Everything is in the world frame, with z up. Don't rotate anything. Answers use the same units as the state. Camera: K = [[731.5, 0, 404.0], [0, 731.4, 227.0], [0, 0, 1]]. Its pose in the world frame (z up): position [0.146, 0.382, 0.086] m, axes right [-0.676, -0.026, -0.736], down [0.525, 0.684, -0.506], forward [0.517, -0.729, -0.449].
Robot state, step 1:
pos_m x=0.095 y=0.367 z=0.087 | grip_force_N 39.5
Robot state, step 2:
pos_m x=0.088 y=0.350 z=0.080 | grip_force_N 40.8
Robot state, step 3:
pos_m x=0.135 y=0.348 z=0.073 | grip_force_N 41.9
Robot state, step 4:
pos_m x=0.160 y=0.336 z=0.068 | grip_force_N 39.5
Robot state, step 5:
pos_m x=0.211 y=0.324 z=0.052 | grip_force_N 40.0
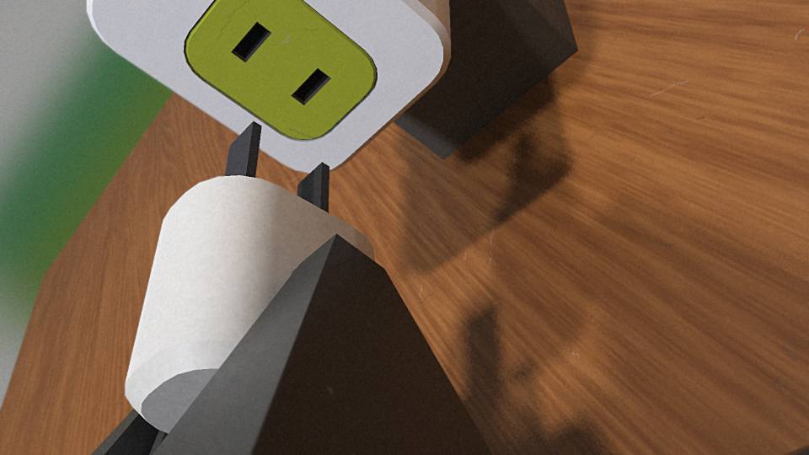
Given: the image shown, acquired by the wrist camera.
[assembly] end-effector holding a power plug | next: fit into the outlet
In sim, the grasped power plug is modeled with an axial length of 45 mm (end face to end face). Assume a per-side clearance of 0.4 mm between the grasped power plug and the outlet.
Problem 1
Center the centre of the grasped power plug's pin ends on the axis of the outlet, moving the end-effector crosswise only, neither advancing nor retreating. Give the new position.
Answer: x=0.211 y=0.324 z=0.056
